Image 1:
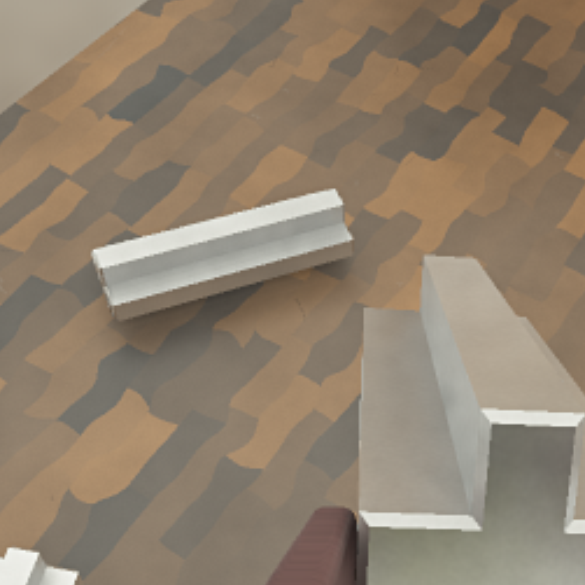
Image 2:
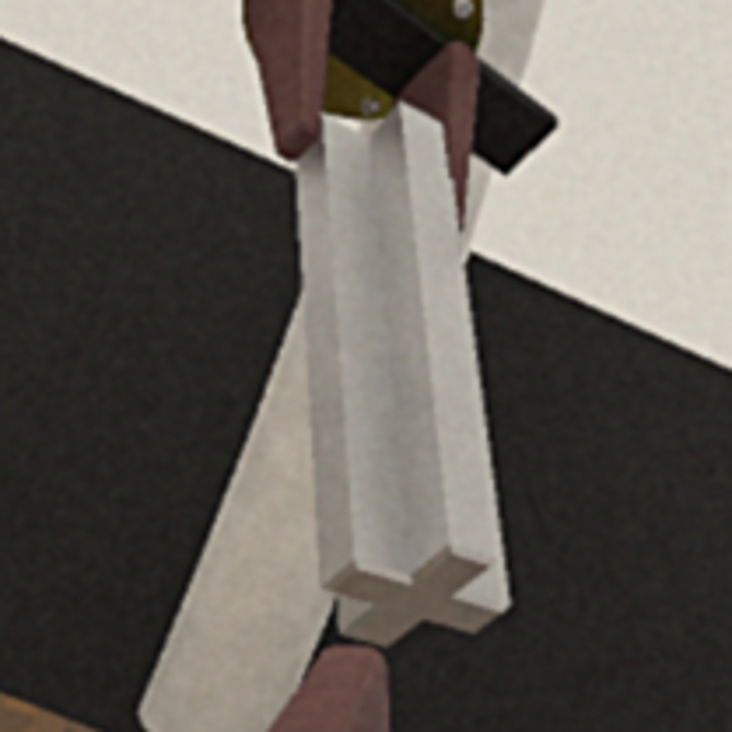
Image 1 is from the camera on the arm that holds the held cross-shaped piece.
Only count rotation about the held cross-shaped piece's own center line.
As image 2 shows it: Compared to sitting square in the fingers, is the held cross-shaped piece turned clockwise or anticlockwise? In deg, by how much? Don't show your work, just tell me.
anticlockwise, 4°

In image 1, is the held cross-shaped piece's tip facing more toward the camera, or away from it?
away

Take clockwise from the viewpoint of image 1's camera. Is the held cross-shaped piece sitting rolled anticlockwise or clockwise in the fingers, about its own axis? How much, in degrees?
clockwise, 4°
